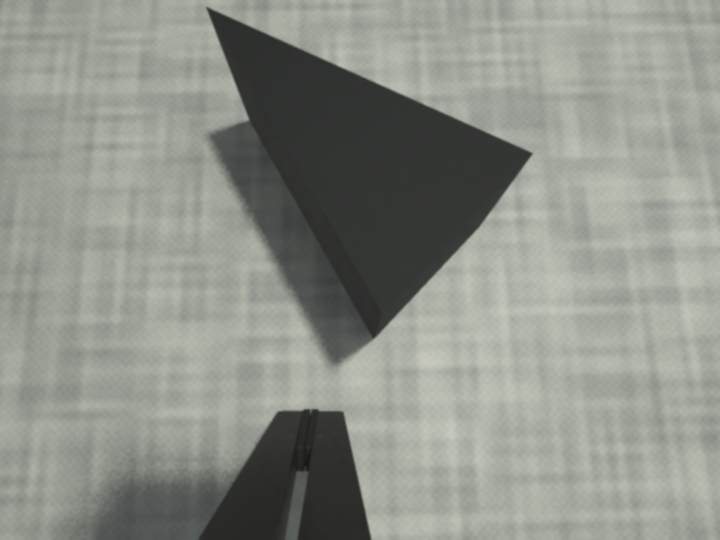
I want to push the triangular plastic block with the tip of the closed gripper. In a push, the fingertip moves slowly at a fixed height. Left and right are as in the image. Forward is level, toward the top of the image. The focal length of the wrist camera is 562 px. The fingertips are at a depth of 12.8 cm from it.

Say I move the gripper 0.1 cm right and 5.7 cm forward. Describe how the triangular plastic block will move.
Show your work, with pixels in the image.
The push goes from (311, 419) to (320, 184).
In the image, it goes mostly up.
The center of mass is at (367, 195). Projected to the push's height, it's at (366, 220).
The push's line passes left of the center of mass.
Pushing up, left of the center of mass, turns it clockwise.
Answer: It slides, and turns clockwise by about 15° (seen from above).

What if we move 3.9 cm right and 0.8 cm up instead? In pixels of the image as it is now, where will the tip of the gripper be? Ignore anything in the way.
(492, 421)
